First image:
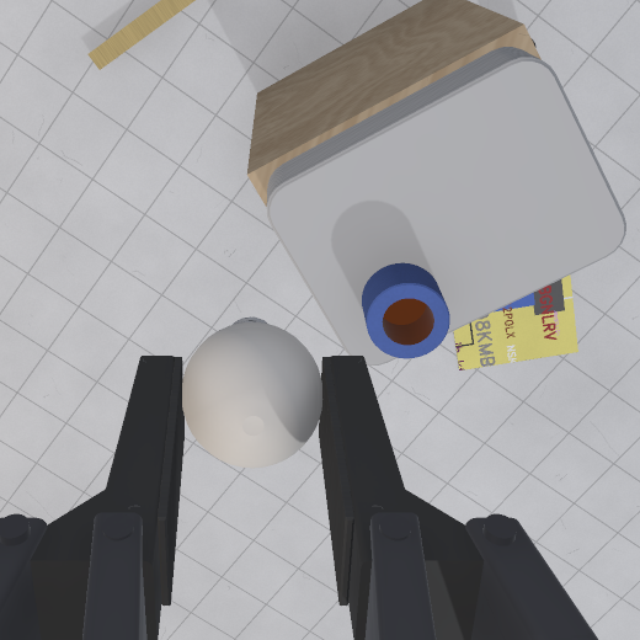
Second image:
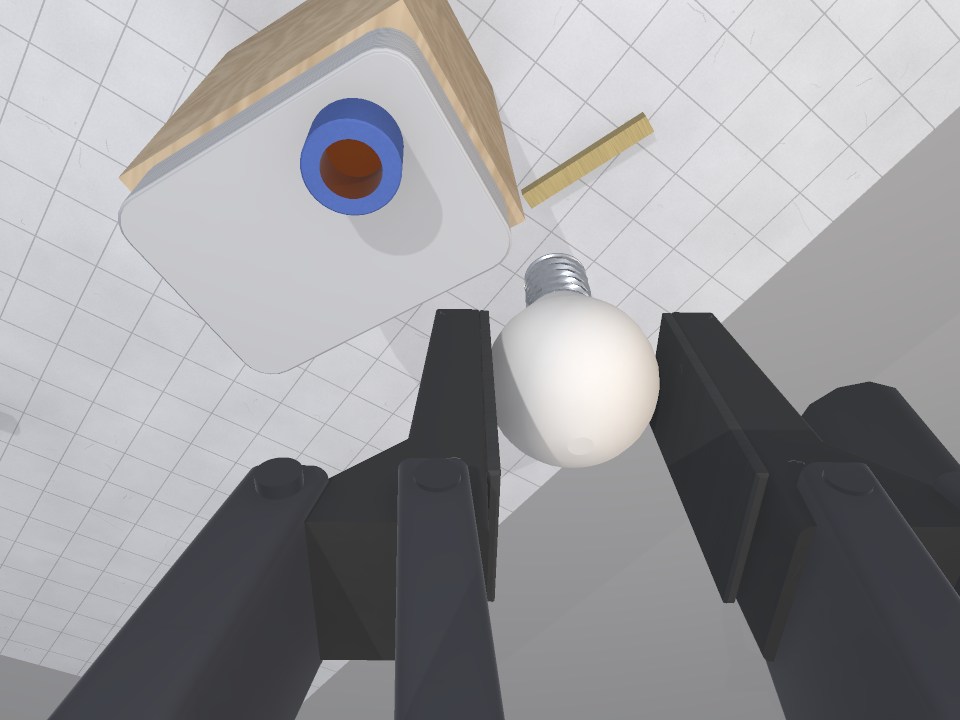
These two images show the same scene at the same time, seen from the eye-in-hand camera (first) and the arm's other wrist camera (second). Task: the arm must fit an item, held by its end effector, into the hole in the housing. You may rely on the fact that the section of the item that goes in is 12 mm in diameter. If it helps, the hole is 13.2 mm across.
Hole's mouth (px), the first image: (408, 321)
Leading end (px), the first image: (250, 341)
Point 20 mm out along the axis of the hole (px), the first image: (420, 358)
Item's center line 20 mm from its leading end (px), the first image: (251, 377)
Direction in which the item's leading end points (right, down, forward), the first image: [0.00, -0.19, 0.98]
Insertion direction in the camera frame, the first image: [0.04, -0.29, 0.96]
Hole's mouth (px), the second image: (351, 169)
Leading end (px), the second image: (554, 277)
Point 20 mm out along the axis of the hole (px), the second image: (342, 211)
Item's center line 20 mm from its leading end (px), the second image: (565, 348)
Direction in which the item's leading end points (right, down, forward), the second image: [-0.01, -0.67, 0.74]
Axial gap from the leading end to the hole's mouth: 0.0300 m
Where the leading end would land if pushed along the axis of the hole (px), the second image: (535, 208)
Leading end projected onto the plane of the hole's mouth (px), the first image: (253, 287)
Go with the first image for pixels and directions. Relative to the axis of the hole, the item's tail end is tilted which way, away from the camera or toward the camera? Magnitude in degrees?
Toward, 5°
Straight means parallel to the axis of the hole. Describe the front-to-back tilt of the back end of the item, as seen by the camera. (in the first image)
Leaning toward the camera
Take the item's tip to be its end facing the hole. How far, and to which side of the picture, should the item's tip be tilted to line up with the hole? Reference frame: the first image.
3° to the right
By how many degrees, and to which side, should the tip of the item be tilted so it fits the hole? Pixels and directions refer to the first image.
3° to the right
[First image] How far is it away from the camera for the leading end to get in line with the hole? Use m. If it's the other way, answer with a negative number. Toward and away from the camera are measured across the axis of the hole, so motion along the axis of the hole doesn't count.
0.0148
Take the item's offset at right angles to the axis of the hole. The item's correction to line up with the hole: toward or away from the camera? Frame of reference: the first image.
Away
